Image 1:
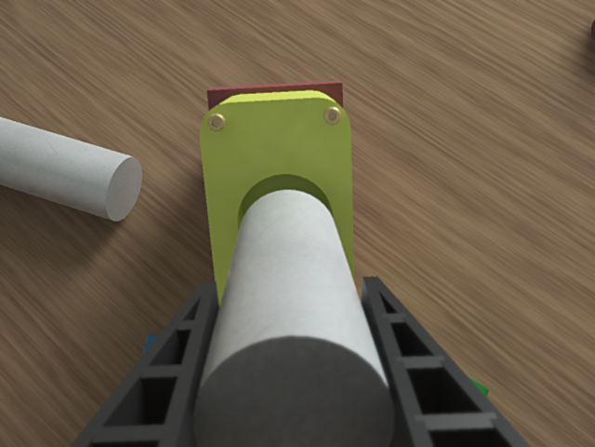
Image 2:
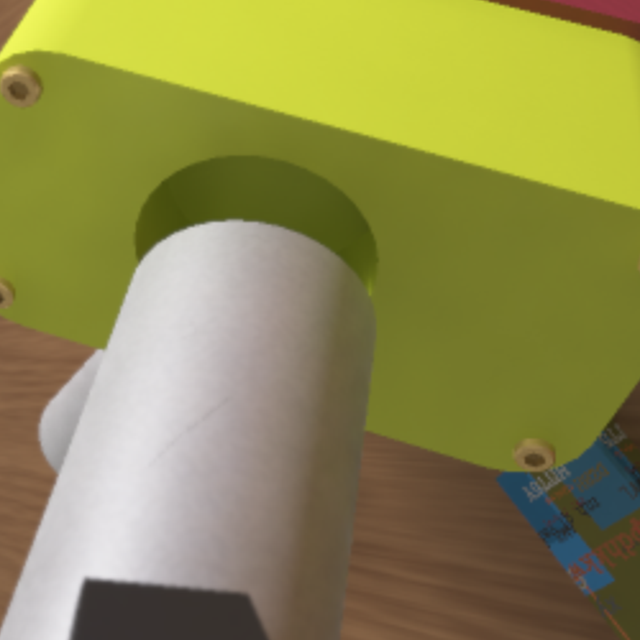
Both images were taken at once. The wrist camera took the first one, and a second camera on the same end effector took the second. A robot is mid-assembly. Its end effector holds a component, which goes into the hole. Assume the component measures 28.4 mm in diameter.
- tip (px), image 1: (287, 237)
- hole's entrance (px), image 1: (285, 221)
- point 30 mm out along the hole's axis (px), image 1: (285, 255)
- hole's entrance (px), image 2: (252, 256)
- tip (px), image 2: (248, 319)
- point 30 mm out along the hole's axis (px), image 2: (204, 435)
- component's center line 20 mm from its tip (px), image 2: (217, 448)
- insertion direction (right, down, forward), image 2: [0.29, -0.64, 0.71]
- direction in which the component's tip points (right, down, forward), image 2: [0.28, -0.64, 0.71]
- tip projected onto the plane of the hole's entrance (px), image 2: (264, 256)
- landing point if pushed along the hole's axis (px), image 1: (287, 225)
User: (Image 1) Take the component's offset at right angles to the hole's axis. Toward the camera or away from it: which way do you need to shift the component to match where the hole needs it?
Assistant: Toward
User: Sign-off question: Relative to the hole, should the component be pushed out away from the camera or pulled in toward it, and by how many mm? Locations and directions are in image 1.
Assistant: In toward the camera, 1.4 mm
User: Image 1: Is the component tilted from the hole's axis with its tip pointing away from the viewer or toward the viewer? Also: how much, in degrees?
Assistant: 0 degrees
